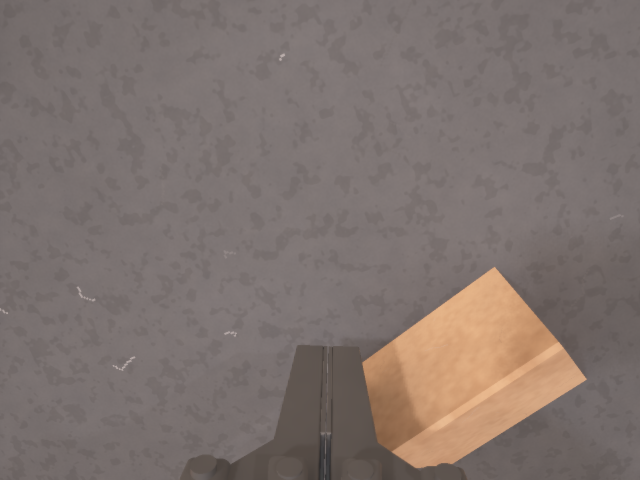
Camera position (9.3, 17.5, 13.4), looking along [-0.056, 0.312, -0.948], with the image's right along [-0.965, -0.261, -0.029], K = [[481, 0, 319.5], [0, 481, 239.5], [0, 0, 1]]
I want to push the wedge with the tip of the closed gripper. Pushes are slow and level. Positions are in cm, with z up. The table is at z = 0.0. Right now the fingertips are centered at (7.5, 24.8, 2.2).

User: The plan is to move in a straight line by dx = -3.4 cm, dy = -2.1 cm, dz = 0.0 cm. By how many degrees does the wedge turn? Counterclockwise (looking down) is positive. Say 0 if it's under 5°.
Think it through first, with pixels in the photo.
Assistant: The push goes from (327, 371) to (475, 336).
In the photo, it goes mostly right.
The center of mass is at (469, 383). Projected to the push's height, it's at (476, 397).
The push's line passes above the center of mass.
Pushing right, above the center of mass, turns it clockwise.
Answer: -10

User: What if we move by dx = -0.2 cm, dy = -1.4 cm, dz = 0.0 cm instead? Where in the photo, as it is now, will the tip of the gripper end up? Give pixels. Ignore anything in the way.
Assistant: (347, 329)

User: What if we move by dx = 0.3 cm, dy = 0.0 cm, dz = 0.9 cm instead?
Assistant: (316, 388)
